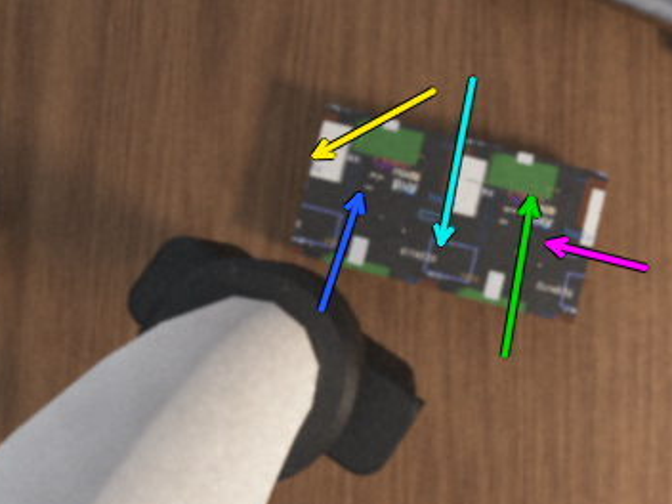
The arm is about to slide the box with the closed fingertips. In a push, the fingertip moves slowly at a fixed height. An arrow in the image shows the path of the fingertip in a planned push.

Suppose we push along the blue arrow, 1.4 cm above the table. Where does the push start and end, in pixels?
From (321, 309) to (359, 195)

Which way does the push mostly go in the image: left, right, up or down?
up

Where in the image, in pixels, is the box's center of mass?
(447, 215)

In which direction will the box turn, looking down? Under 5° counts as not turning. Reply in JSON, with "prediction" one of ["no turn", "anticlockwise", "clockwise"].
{"prediction": "clockwise"}
